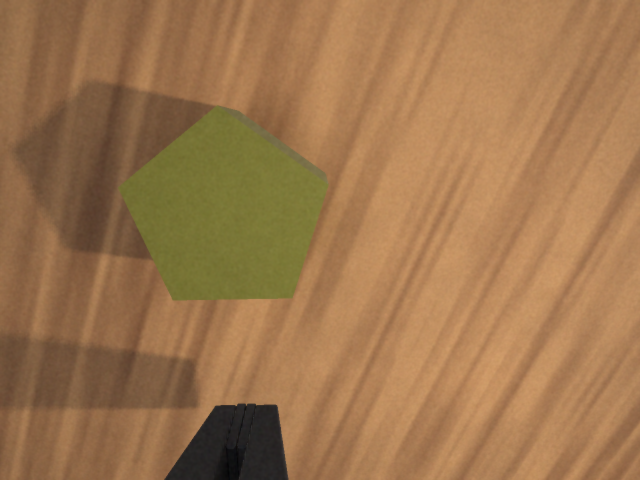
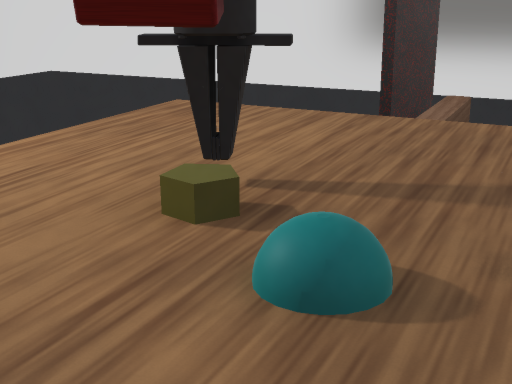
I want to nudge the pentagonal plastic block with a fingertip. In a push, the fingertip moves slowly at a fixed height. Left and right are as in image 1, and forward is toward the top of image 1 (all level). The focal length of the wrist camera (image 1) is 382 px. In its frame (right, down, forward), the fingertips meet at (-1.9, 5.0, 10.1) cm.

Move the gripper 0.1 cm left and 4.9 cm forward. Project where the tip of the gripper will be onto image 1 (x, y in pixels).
(234, 251)

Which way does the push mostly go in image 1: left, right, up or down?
up

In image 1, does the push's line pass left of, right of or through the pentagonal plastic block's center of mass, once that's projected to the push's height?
Through it

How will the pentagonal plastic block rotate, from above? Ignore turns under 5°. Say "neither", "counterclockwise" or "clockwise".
neither
